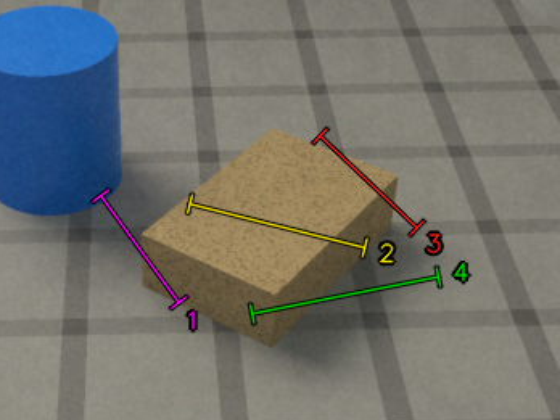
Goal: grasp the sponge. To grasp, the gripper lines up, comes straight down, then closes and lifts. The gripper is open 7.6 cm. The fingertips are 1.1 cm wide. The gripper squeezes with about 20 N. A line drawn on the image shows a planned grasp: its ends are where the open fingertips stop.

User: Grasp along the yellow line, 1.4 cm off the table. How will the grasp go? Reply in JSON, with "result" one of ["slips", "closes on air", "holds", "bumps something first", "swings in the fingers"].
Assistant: {"result": "holds"}
